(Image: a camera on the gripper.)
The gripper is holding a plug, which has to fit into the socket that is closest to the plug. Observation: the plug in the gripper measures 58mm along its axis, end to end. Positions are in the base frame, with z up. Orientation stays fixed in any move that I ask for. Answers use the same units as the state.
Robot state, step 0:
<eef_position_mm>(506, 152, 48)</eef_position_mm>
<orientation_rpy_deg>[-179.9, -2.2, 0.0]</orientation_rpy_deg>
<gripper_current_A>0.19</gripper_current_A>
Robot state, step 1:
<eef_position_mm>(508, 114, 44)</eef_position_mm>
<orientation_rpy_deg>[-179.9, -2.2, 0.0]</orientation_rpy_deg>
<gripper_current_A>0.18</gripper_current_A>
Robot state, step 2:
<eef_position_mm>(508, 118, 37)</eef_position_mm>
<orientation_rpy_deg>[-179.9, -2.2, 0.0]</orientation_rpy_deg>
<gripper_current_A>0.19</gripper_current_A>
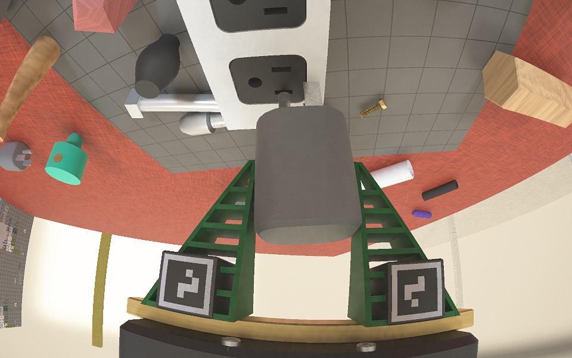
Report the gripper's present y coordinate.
118

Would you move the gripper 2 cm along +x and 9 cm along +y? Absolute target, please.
(528, 208, 37)

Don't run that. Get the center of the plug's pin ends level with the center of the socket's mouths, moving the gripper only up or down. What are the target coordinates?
(508, 118, 36)
